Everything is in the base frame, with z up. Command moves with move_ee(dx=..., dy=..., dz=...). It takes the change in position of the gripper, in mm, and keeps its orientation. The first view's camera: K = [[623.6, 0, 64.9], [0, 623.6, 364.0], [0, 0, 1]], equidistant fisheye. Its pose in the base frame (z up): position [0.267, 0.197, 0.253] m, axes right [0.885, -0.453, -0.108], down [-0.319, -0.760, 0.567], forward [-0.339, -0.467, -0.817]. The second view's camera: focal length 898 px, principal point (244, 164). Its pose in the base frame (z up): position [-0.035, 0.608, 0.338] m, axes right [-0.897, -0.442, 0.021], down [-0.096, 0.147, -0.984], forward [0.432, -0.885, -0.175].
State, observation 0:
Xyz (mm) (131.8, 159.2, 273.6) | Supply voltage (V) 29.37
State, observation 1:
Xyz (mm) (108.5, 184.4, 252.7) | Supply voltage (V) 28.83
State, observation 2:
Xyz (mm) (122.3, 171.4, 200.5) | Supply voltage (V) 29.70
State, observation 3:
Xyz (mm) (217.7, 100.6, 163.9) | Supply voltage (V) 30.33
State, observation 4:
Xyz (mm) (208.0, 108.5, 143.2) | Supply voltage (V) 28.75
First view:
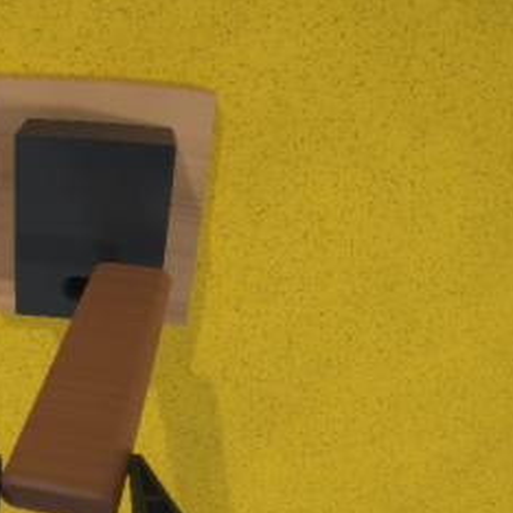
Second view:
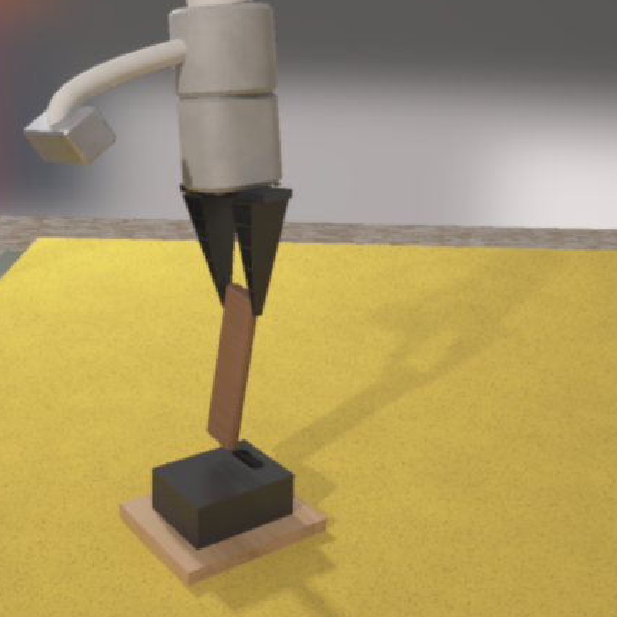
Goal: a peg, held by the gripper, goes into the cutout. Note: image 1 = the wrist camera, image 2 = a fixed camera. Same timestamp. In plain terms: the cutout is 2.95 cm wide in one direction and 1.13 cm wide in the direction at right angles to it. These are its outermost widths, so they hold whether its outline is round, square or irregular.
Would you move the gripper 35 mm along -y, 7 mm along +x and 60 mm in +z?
move_ee(dx=7.0, dy=-35.0, dz=60.0)
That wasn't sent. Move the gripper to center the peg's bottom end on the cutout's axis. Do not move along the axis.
move_ee(dx=-17.4, dy=-6.1, dz=0.0)
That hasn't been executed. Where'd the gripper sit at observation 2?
(122.3, 171.4, 200.5)
